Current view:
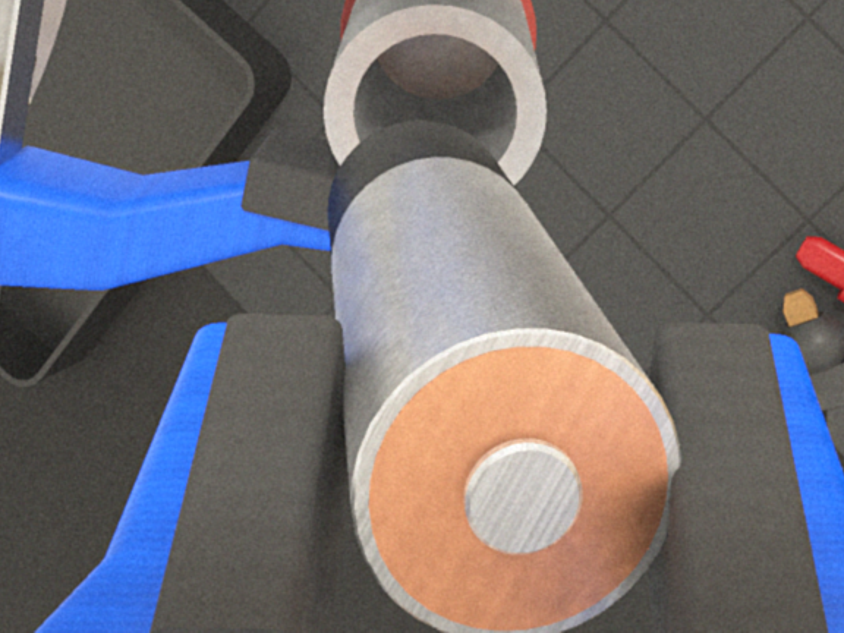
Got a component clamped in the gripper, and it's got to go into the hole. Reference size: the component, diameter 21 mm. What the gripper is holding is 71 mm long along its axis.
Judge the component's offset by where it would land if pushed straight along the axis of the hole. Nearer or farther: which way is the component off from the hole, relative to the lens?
Farther

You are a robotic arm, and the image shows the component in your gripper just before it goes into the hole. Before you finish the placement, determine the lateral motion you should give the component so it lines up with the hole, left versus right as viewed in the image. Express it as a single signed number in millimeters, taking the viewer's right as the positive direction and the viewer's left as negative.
+1 mm

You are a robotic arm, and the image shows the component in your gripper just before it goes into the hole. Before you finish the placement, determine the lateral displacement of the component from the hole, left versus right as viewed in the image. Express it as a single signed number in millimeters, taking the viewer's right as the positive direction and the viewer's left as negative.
-1 mm

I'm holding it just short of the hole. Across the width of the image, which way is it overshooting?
To the left.

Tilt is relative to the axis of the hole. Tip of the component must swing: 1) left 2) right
2

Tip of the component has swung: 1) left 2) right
1

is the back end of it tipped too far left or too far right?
right

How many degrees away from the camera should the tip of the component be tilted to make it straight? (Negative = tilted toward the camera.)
-7°

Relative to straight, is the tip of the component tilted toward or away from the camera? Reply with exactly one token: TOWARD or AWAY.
AWAY
